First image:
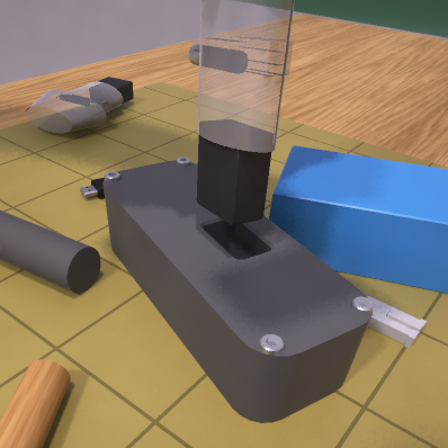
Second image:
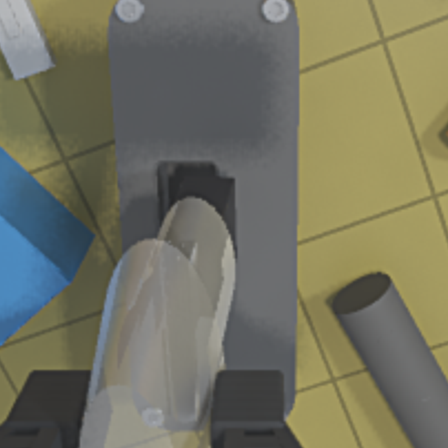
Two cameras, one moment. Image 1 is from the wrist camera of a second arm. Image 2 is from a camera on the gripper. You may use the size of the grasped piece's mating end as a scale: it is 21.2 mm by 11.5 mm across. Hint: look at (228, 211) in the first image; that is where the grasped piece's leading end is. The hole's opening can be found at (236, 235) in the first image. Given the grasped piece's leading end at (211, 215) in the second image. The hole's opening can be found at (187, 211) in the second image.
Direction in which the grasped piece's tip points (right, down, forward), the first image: [-0.04, 0.81, 0.59]
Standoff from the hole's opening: 12.8 mm
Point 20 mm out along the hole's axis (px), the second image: (178, 243)
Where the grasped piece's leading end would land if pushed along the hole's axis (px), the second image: (215, 196)

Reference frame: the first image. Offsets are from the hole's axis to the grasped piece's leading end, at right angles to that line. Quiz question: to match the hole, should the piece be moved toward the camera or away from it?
Away from it
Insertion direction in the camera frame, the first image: [-0.04, 0.71, 0.71]

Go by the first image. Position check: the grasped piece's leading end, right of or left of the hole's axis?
Left
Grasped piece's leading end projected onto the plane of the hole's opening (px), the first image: (225, 246)
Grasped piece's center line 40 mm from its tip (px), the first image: (240, 61)
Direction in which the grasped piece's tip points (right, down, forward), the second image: [0.08, -0.46, 0.88]
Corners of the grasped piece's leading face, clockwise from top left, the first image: (197, 203), (225, 198), (262, 219), (232, 225)

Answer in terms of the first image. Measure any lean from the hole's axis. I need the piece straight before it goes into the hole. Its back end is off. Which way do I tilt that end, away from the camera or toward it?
Toward the camera.

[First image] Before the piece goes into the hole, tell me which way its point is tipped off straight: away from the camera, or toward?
Toward
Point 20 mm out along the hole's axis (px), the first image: (242, 179)
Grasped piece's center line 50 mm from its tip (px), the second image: (170, 354)

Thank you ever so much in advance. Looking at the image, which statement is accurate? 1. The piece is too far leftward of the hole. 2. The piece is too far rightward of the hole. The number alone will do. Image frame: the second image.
2

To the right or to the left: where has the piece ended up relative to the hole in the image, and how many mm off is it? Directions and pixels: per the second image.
To the right, 5.8 mm
